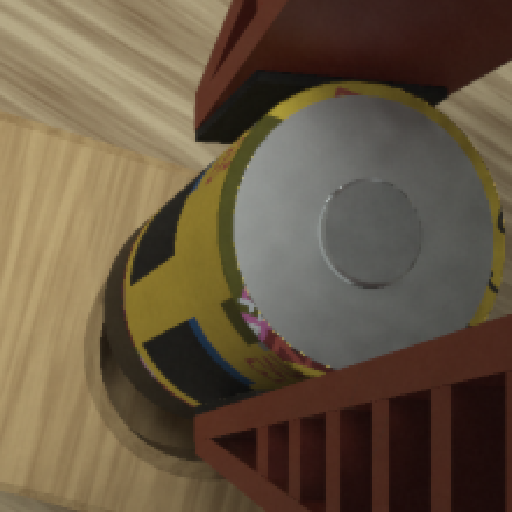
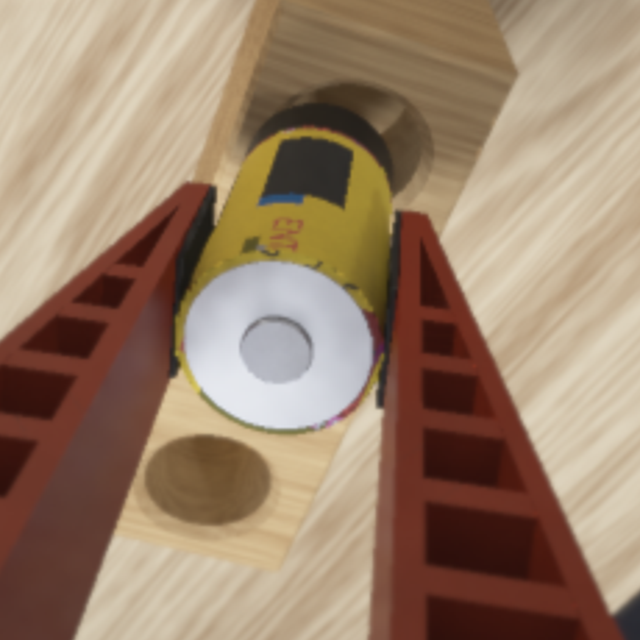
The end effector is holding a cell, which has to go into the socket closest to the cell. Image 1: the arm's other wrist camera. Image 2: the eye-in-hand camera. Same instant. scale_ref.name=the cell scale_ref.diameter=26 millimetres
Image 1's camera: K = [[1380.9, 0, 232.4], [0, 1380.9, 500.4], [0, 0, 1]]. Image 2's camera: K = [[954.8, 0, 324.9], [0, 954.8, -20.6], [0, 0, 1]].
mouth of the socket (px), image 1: (211, 353)
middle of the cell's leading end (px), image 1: (210, 312)
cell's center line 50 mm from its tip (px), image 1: (367, 235)
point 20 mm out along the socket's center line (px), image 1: (234, 356)
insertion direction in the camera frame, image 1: [-0.14, -0.12, 0.98]
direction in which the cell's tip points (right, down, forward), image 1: [-0.28, 0.00, 0.96]
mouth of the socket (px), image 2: (346, 156)
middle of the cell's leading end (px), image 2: (319, 171)
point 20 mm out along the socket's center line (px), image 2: (350, 225)
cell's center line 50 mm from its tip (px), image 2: (277, 347)
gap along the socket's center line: 4.5 mm
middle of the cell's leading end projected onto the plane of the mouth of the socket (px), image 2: (319, 157)
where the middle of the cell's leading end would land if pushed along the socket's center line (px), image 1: (206, 313)
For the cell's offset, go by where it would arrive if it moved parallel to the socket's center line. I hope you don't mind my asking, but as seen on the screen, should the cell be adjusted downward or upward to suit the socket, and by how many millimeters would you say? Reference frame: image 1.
Downward, 4.9 mm
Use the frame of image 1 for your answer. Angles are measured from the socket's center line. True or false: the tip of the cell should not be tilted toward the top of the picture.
False
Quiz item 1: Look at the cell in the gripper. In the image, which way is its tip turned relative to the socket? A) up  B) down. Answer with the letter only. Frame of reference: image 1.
B
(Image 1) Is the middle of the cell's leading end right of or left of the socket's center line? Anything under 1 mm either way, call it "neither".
neither
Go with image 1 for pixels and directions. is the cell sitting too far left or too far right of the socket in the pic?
too far left
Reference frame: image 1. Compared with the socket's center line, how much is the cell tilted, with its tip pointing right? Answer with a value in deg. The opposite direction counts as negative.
-8.1
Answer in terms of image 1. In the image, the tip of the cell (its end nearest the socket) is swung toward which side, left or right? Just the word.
left
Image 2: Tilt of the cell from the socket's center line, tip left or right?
right
